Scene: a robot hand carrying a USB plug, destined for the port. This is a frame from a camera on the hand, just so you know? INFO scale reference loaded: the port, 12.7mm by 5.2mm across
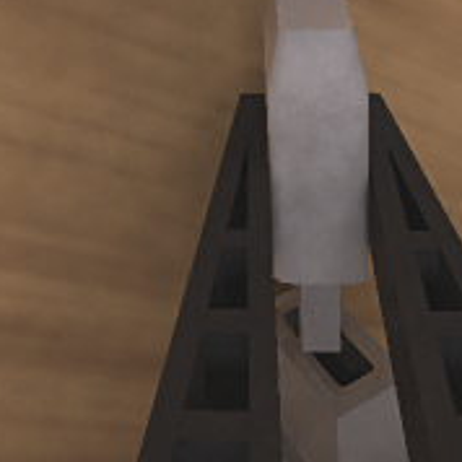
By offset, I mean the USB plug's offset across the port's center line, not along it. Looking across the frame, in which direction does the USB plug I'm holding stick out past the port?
To the left.
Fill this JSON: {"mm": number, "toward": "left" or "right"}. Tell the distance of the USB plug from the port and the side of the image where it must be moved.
{"mm": 1, "toward": "right"}
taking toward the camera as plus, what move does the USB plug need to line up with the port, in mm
-1 mm
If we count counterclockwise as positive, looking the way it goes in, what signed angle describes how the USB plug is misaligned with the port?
-32°
